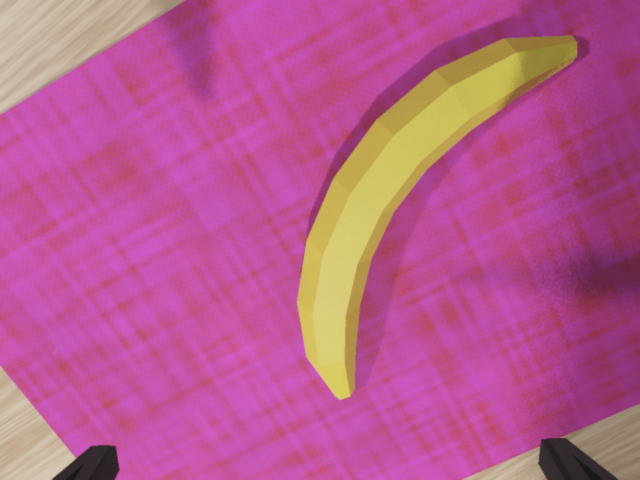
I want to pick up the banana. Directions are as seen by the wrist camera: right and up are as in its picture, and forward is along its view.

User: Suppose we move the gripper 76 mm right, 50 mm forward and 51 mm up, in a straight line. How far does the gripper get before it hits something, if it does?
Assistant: All the way
